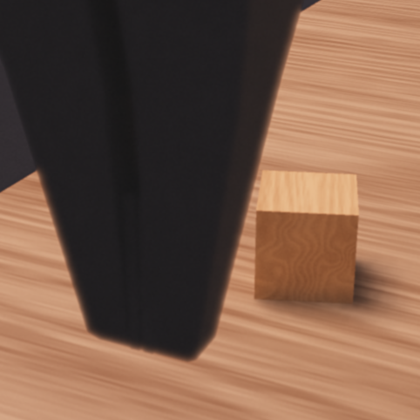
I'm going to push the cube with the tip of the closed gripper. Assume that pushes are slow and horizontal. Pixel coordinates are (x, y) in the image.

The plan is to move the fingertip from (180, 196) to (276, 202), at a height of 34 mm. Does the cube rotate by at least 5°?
No

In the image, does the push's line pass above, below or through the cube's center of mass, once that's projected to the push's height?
Through it

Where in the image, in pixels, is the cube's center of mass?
(306, 235)

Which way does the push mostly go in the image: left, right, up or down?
right
